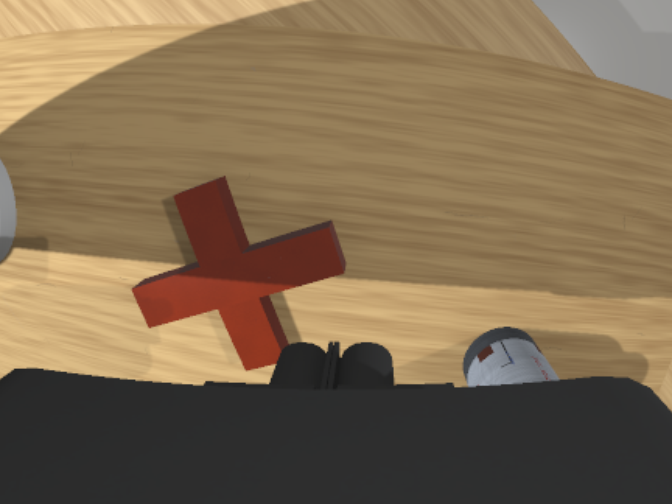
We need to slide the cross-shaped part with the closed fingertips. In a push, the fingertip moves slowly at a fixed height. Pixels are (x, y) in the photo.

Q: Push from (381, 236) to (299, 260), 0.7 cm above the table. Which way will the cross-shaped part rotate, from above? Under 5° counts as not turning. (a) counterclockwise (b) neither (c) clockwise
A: b
